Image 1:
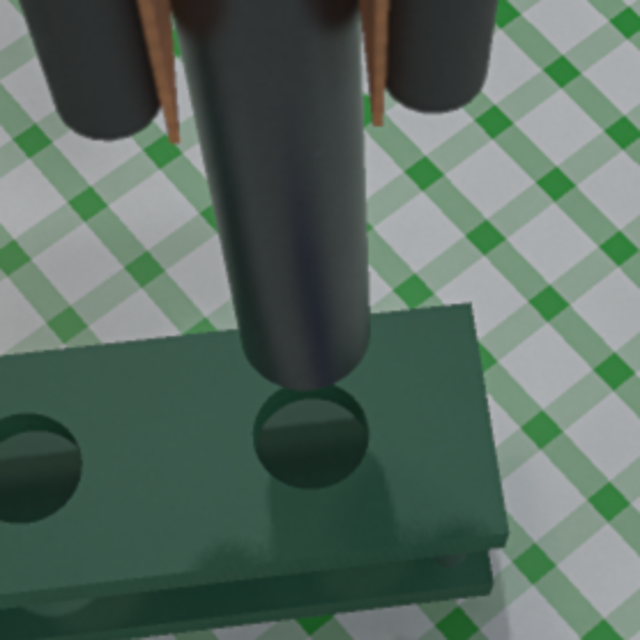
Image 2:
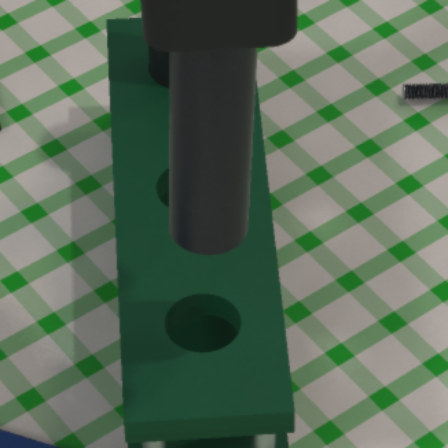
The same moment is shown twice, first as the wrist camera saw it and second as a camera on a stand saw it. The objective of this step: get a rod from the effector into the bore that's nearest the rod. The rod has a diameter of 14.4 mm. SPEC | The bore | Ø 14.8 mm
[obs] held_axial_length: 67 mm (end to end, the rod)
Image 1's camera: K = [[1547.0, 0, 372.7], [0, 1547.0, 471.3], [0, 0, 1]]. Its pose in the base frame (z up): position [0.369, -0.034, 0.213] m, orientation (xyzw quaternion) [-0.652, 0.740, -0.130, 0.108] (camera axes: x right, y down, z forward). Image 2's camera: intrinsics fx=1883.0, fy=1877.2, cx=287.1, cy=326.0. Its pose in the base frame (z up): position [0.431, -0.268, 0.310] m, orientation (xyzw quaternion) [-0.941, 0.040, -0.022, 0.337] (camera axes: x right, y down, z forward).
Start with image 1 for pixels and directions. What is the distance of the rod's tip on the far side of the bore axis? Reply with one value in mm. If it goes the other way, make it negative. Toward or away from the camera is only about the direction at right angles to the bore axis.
2
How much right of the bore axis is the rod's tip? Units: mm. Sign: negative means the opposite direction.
0
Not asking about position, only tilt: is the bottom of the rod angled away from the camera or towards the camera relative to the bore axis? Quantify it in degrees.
2° towards
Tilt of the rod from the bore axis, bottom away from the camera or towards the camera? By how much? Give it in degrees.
2° towards
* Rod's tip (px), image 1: (305,330)
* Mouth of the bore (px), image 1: (310,434)
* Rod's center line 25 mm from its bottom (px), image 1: (291,210)
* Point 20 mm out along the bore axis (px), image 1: (305,371)
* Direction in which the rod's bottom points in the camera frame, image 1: [0.01, 0.37, 0.93]
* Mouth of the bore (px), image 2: (202,322)
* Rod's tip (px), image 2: (208,226)
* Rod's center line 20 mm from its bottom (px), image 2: (210,146)
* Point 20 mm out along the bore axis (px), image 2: (200,253)
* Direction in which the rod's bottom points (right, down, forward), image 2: [-0.05, 0.65, 0.76]
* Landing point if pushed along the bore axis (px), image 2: (210,323)
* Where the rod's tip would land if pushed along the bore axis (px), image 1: (312,422)
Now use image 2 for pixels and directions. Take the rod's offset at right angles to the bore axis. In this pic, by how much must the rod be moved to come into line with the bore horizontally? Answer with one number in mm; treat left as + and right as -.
+2 mm
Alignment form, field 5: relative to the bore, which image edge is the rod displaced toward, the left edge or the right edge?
Right edge
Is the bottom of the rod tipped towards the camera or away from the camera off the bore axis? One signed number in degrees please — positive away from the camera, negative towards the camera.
-1
